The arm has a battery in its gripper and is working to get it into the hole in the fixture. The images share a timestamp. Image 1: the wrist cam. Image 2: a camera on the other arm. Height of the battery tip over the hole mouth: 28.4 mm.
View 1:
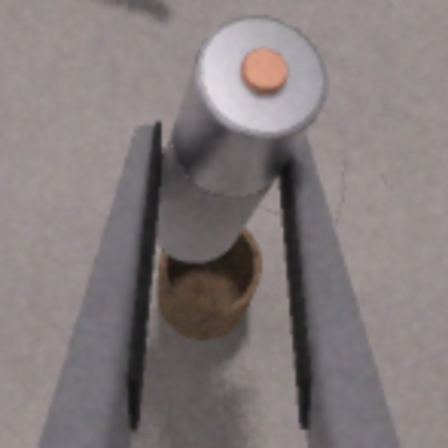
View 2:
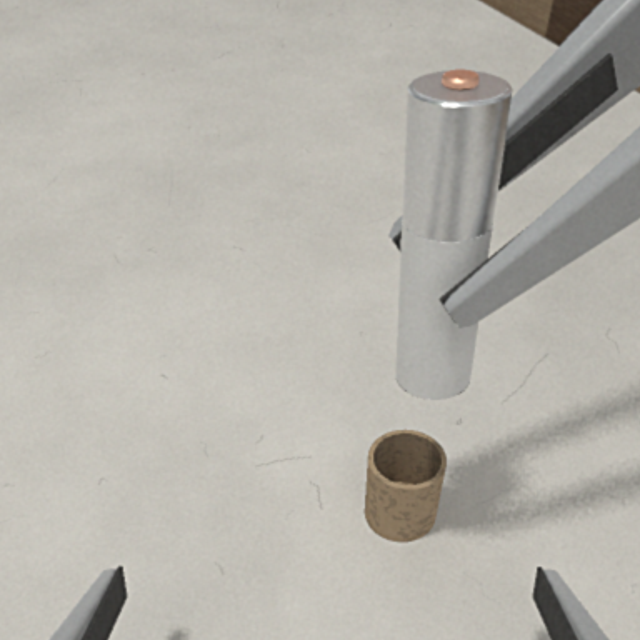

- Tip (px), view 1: (193, 215)
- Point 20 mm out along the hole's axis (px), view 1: (219, 230)
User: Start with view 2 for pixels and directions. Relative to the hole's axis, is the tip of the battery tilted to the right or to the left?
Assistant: Right
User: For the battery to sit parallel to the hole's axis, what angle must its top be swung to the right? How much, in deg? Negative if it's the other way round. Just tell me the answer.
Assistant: 3
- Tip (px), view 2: (432, 377)
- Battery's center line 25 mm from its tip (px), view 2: (444, 255)
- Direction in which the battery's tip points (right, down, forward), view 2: [0.02, 0.67, 0.74]
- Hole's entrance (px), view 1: (210, 263)
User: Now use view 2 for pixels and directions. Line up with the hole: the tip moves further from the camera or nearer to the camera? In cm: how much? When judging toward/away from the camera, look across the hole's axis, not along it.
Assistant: 0.36 cm further
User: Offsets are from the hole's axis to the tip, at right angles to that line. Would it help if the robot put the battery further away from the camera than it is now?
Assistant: Yes
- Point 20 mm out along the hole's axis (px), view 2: (415, 394)
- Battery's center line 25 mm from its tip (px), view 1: (222, 157)
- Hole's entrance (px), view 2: (407, 458)
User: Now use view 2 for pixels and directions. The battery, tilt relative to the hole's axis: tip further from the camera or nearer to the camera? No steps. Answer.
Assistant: Nearer
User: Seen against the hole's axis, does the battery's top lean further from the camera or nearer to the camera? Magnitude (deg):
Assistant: 4° further
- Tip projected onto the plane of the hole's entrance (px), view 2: (418, 472)
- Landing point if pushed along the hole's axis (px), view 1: (184, 264)
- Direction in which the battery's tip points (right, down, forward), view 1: [-0.18, 0.47, 0.87]
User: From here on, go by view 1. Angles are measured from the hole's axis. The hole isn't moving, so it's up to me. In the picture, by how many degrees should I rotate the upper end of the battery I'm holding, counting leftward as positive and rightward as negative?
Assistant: 5°
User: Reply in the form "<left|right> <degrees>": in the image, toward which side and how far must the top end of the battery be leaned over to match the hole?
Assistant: left 5
